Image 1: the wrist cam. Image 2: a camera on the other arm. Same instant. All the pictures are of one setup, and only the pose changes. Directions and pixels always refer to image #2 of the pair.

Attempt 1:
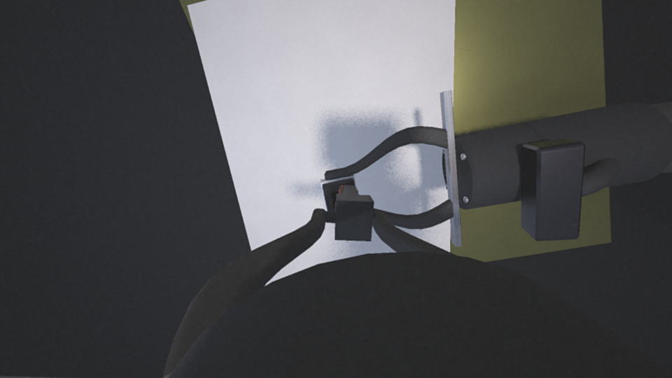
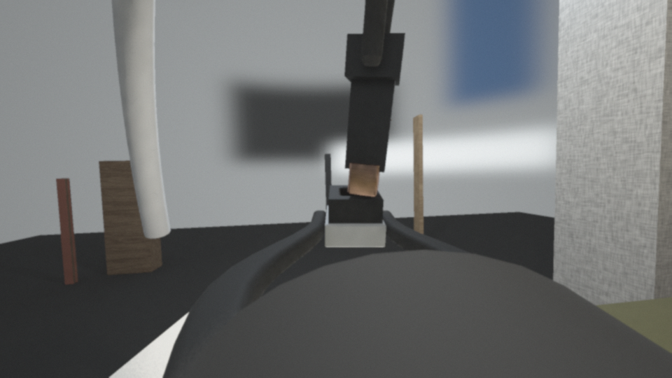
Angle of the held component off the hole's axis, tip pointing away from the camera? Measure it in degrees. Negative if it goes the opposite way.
-1
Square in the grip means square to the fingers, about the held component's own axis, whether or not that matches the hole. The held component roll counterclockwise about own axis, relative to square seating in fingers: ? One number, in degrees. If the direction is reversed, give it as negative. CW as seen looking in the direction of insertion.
0
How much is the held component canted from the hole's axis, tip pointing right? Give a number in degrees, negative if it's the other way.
-3

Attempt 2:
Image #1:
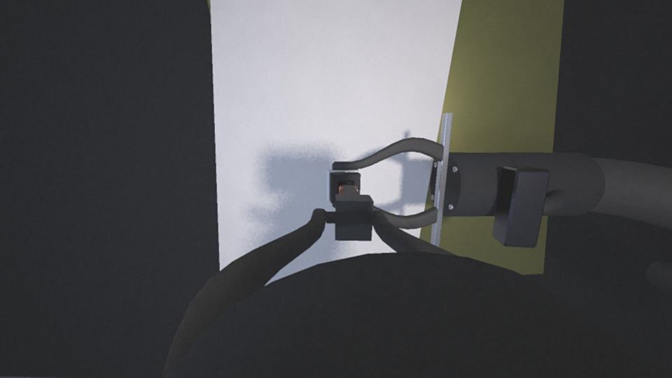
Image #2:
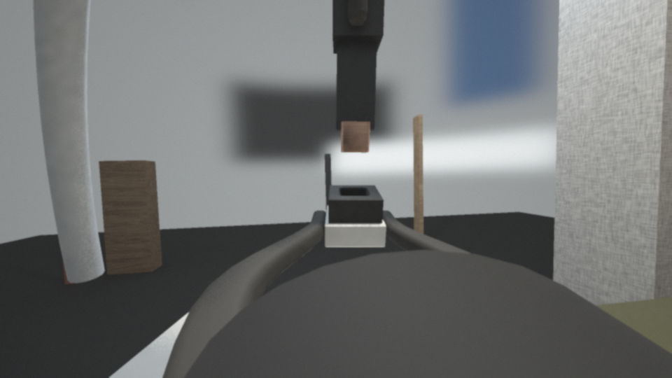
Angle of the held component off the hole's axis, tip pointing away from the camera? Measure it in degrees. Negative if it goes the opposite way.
-8
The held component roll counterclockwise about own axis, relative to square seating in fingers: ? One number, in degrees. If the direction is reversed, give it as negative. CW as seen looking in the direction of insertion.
1
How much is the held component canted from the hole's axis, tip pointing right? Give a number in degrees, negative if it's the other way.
0

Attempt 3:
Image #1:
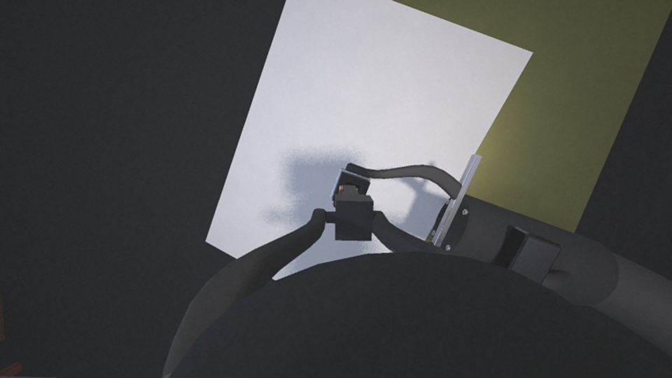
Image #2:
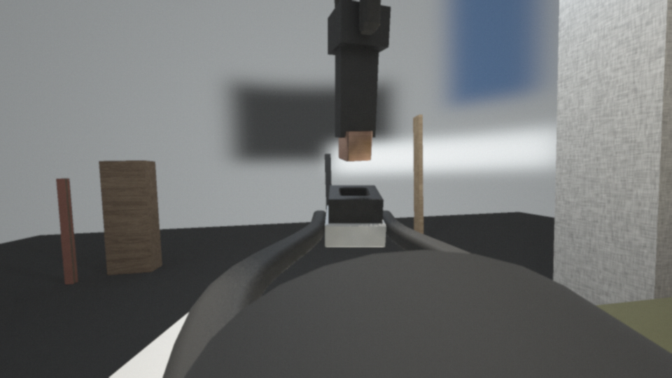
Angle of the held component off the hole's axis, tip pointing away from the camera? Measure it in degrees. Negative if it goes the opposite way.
-1
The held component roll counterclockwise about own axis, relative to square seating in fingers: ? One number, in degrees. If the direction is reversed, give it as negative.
1
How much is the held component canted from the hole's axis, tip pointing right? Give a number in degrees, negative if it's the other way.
0

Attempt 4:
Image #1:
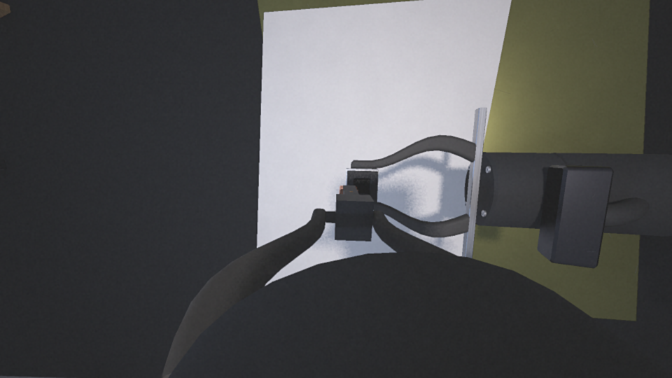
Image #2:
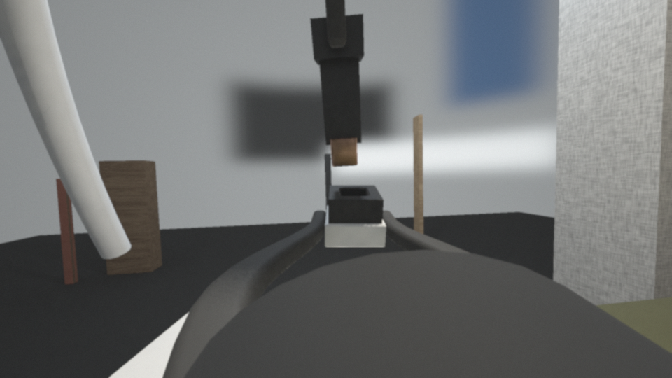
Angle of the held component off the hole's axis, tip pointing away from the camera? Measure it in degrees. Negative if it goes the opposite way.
5
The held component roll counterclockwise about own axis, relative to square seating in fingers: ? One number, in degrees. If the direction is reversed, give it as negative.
0
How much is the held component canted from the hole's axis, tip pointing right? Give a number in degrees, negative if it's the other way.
4
